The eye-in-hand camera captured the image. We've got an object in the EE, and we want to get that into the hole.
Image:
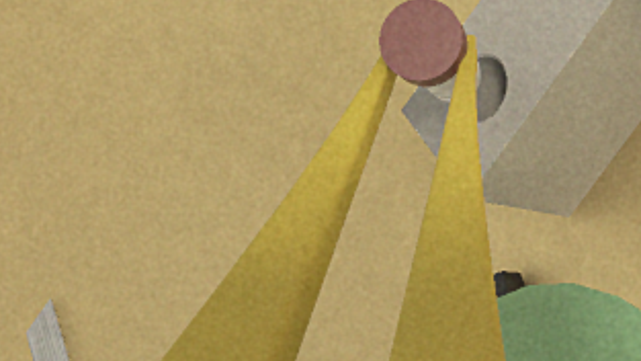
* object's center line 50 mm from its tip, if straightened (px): (279, 19)
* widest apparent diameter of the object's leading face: 49 px
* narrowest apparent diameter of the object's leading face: 47 px
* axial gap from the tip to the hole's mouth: 10.2 mm
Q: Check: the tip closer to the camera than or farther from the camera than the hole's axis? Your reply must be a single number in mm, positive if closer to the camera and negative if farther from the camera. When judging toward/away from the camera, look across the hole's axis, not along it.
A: 0.8
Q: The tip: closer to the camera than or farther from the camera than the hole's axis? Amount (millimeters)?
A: closer, 0.8 mm
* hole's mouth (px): (479, 87)
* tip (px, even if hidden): (454, 75)
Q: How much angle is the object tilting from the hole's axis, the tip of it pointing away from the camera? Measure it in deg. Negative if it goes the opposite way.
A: 34
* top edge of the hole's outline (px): (490, 56)
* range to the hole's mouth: 22.9 cm
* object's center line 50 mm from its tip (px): (421, 39)
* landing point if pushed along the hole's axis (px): (483, 85)
